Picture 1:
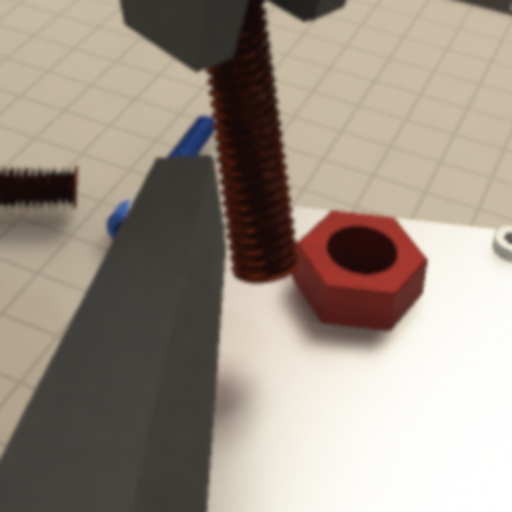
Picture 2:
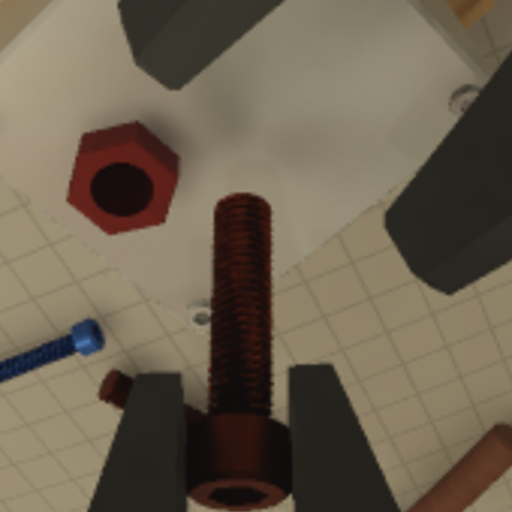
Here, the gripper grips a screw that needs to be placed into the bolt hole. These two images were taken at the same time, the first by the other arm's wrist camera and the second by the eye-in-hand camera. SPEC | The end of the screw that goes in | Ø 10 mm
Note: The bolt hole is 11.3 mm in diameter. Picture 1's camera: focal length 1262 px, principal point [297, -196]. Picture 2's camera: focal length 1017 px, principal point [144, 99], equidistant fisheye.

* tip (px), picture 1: [266, 269]
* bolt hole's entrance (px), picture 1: [362, 249]
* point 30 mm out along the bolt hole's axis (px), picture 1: [383, 84]
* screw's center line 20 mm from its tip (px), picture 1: [248, 132]
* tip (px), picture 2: [242, 208]
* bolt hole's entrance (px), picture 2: [122, 190]
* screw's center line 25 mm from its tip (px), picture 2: [241, 338]
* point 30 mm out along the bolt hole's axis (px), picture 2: [110, 294]
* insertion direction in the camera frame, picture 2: [0.04, -0.45, 0.89]
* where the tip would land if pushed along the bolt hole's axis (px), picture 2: [241, 186]
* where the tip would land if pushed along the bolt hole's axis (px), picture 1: [262, 310]
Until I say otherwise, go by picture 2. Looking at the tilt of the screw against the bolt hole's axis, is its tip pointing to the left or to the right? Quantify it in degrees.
2 degrees right
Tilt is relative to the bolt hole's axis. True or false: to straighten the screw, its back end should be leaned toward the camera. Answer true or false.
true
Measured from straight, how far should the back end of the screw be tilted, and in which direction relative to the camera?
21°, toward the camera
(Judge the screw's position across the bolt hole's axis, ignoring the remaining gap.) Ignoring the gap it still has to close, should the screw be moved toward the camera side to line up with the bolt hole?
No
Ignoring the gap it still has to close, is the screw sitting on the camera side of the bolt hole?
Yes
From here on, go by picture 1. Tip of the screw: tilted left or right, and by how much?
Right by 13°
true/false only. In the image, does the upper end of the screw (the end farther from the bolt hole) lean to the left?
true
